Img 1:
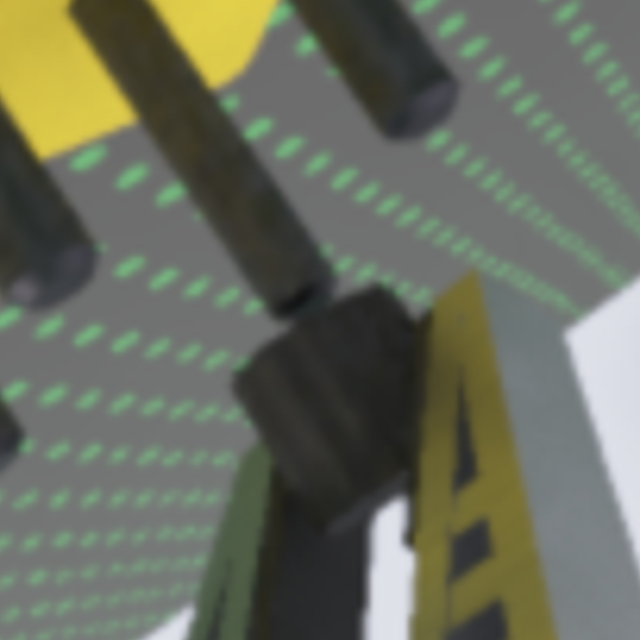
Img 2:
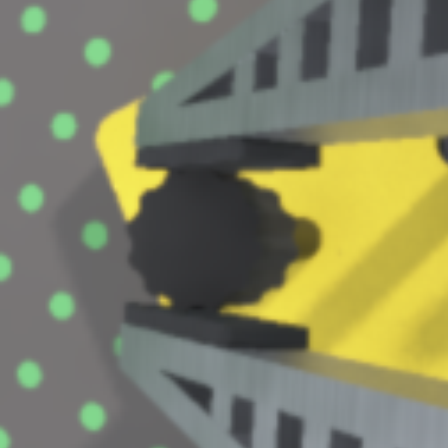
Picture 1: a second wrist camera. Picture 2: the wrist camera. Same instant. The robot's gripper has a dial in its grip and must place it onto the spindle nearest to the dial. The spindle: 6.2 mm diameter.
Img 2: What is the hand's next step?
Tilt the dial's rear end 3° down in the image, pivoting on its leading end. Move the dial 1.5 mm farther from the camera. Then push it straight on.
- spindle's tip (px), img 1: (312,307)
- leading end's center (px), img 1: (310,335)
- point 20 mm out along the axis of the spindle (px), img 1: (458,523)
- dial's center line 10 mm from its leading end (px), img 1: (379,446)
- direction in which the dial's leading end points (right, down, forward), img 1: [-0.53, -0.83, 0.18]
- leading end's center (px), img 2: (234,242)
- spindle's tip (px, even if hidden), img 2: (227,245)
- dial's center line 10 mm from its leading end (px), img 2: (204,240)
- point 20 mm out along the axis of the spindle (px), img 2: (161,252)
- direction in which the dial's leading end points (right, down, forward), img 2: [0.46, 0.03, 0.89]
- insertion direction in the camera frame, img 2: [0.46, -0.02, 0.89]
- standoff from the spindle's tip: 2.0 mm
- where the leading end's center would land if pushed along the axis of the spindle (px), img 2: (240,241)
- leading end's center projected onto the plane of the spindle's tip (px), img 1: (296,314)
